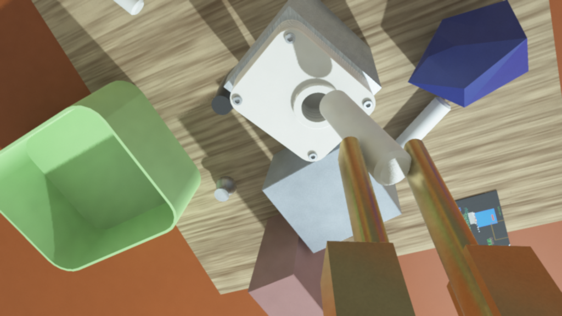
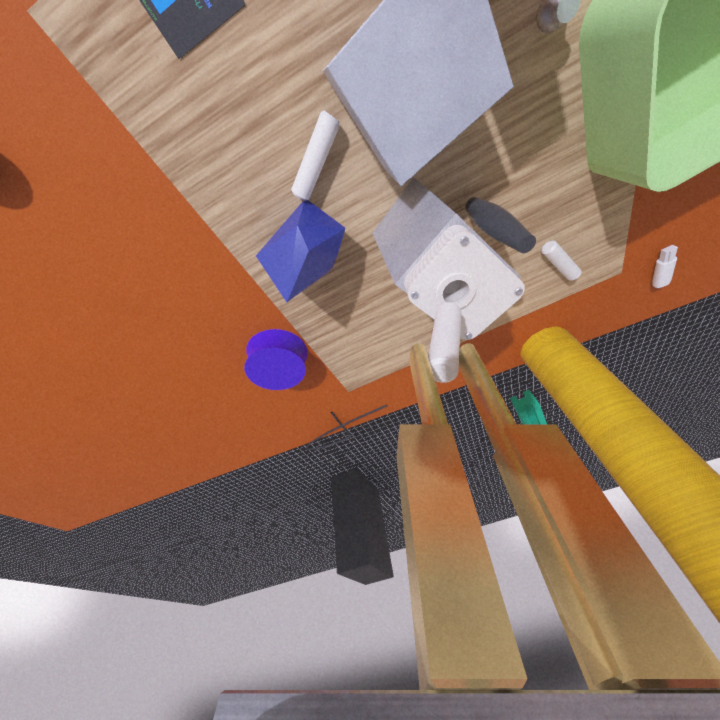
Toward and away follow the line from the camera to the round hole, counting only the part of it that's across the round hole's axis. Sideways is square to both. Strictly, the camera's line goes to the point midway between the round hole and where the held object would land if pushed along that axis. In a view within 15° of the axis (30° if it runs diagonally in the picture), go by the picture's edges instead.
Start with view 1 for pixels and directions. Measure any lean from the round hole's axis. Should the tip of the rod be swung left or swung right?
It should be swung right.
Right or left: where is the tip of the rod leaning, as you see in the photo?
left
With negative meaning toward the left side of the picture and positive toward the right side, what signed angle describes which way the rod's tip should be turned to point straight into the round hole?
+17.1°
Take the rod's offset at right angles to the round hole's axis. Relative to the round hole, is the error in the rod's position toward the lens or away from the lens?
Toward the lens
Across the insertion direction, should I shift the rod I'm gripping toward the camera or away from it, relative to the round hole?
I should shift it away from the camera.
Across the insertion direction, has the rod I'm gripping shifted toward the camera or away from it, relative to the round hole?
It has shifted toward the camera.
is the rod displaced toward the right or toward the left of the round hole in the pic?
toward the right
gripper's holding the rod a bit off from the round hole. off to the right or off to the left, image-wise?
to the right
